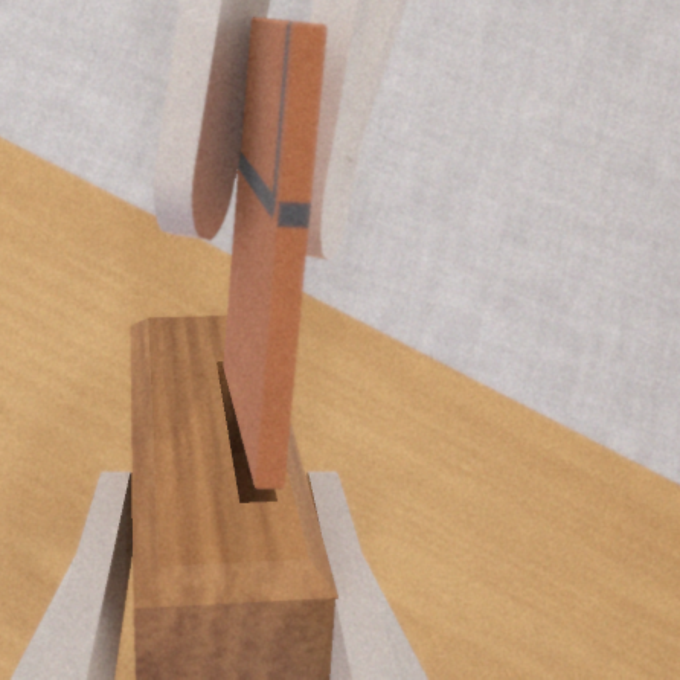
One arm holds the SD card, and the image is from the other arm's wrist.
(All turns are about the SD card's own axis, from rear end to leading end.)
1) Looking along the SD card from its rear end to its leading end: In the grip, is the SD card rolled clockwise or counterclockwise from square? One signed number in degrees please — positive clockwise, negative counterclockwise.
-25

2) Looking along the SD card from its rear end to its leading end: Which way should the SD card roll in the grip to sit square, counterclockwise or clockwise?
clockwise
